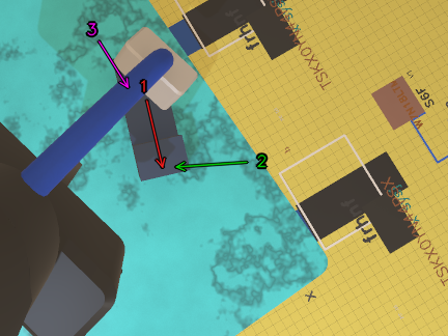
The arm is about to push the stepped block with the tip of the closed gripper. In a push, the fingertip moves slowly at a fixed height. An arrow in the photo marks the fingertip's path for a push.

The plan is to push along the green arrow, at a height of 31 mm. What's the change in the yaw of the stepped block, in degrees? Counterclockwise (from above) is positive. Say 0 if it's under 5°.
-14
